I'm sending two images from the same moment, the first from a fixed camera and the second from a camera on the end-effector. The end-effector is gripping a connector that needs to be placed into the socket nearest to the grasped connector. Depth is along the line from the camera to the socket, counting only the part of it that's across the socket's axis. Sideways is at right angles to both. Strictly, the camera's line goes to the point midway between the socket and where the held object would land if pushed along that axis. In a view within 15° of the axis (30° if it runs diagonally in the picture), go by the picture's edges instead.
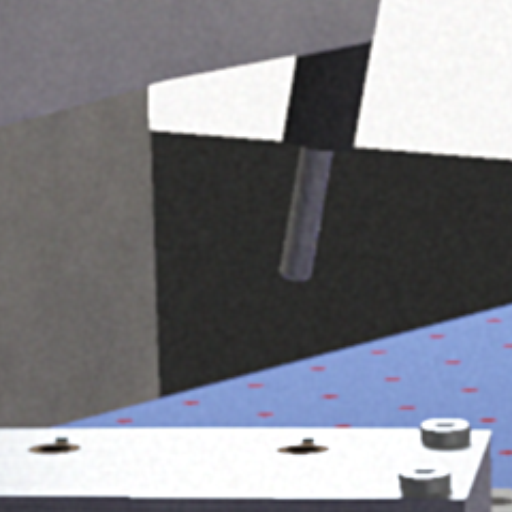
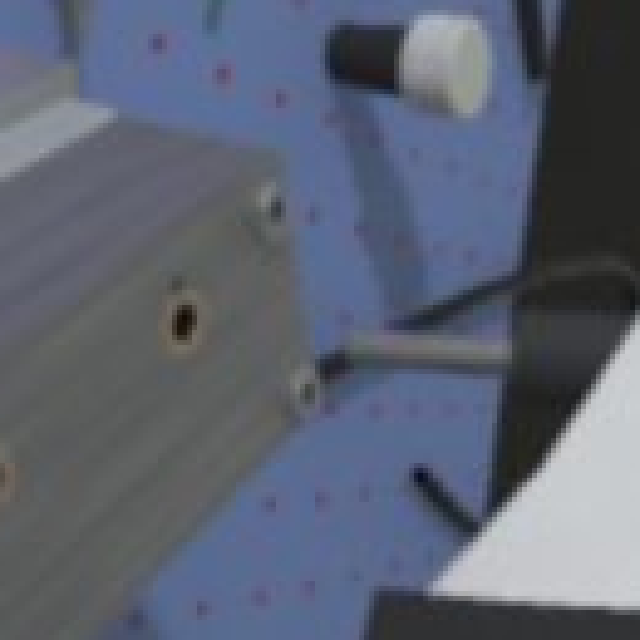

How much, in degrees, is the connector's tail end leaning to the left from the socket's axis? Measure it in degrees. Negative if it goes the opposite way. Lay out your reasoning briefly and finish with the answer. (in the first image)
Leading end at (294, 278)
20 mm back along its center line: (320, 128)
If it were straight, that would be at (291, 127)
The difference has a component of 29.4 px to the right
At about 7.78 px/mm, that's 29.4 / 7.78 = 3.8 mm
Its tail end leans asin(3.8 / 20) = 11° that way, so its leading end points to the left
Answer: -11
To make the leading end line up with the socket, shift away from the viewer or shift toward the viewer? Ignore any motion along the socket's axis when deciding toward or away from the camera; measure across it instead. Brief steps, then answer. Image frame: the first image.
The first image: leading end at (294, 278), socket at (302, 449)
The second image: leading end at (349, 345), socket at (184, 322)
Let g be the gap along the axis, d the offset away from the first image's camera, and s the offset to the right in the first image
s ≈ -0.6 mm
In the first image it looks 22.6 mm out along the axis: 0.97 g + 0.23 d = 22.6
In the second image it looks -2.1 mm across the axis (down is positive): -0.7 d - 0.72 s = -2.1
Solving: g = 22.4 mm, d = 3.6 mm
Answer: toward
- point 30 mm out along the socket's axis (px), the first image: (297, 225)
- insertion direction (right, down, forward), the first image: [0.06, 0.96, 0.26]
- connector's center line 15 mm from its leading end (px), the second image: (493, 357)
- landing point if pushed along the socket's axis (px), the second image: (172, 299)
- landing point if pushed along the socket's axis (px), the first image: (298, 443)
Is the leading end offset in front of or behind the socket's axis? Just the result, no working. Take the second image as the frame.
in front
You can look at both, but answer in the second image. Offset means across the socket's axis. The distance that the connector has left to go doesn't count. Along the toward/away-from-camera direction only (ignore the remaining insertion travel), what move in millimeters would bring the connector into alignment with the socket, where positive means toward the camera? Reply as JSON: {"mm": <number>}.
{"mm": -3.0}
